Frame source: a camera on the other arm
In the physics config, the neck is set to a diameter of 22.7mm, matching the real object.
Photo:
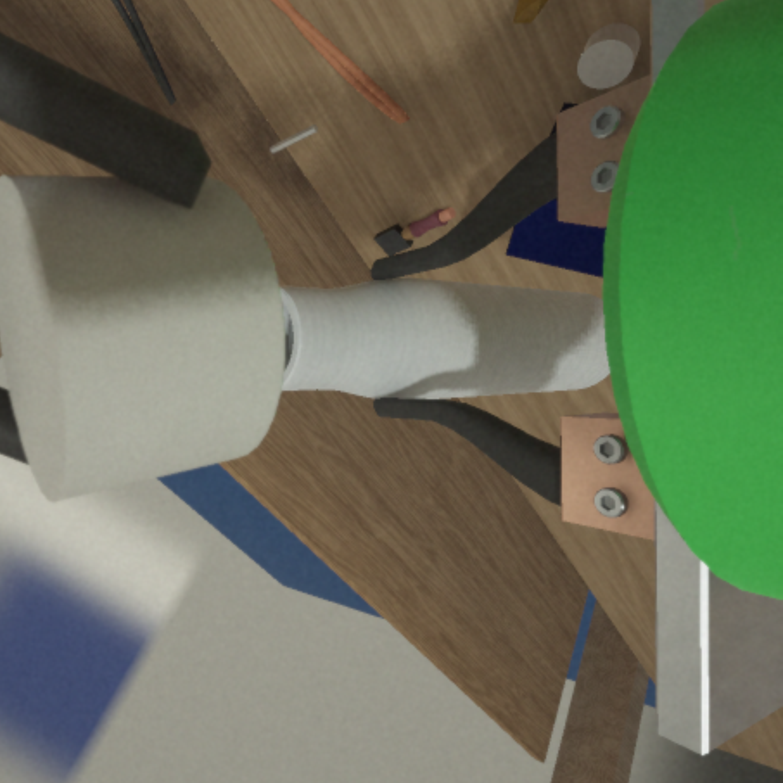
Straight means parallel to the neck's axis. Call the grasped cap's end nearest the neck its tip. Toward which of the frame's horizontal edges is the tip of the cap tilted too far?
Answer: Toward the top edge
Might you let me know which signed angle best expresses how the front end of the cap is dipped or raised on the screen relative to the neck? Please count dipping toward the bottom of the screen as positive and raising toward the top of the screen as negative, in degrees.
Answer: -7°
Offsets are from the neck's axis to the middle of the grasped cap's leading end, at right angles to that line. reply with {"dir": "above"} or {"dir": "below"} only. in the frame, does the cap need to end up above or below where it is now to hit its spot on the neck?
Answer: {"dir": "below"}
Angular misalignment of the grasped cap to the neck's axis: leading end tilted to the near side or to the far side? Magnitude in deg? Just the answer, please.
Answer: 3° to the near side
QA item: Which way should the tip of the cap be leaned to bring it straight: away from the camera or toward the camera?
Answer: The tip should be leaned 3° away from the camera.
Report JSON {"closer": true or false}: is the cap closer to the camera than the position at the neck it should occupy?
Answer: {"closer": true}
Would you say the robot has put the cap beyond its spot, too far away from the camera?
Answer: No
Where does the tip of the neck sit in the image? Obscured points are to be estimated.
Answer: [267, 338]
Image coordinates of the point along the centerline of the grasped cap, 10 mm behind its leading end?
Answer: [111, 334]
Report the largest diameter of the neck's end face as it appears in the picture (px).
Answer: 102
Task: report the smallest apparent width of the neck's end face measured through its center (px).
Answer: 58
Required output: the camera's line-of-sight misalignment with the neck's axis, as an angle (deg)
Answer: 55
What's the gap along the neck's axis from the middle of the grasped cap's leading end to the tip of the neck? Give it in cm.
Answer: 4.4 cm
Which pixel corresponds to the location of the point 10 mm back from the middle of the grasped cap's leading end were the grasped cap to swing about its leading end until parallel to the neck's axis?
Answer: [112, 320]
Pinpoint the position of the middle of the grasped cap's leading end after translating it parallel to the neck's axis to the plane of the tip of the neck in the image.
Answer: [490, 329]
